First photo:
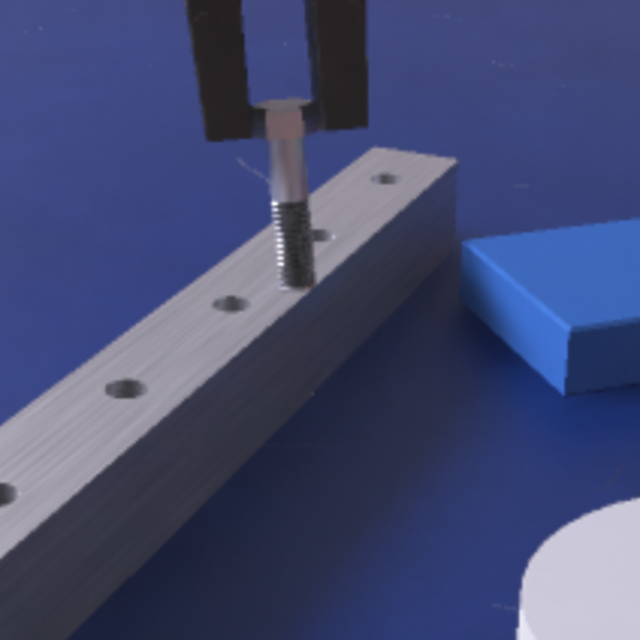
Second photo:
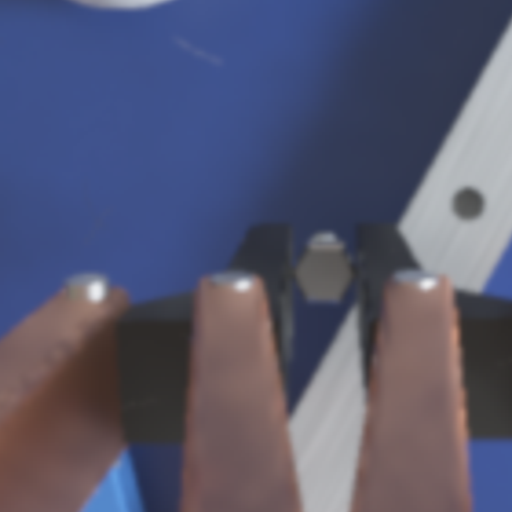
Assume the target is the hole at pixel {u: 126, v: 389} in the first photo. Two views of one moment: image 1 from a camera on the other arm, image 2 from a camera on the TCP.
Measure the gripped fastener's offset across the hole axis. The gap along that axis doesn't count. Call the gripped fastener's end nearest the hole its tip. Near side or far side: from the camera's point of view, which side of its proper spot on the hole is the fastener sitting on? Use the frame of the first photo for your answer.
Far side
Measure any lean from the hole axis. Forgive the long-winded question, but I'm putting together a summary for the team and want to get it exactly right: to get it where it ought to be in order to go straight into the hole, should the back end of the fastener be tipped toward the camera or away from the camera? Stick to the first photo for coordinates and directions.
Toward
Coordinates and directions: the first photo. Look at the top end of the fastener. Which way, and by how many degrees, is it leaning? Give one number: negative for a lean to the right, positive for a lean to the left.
+5°
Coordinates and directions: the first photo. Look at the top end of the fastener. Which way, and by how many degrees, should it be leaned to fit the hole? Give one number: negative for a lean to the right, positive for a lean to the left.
-5°
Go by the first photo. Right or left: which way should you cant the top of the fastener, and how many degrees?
Right, 5 degrees
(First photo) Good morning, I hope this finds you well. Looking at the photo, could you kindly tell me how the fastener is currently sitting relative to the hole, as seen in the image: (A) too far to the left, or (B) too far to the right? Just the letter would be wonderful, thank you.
B
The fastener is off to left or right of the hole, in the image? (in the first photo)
Right
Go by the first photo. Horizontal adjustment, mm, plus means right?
-21.9 mm
